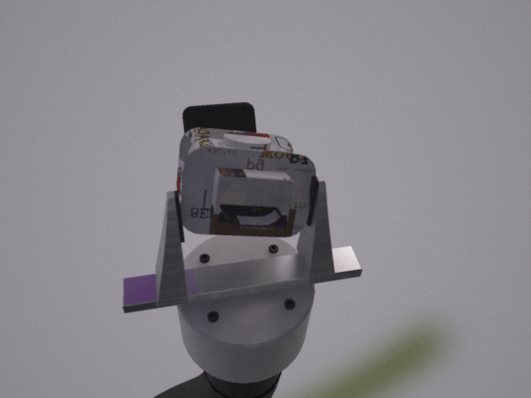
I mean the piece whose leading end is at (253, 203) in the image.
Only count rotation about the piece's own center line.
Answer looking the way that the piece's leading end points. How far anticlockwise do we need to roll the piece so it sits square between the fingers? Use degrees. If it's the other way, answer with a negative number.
-10.7
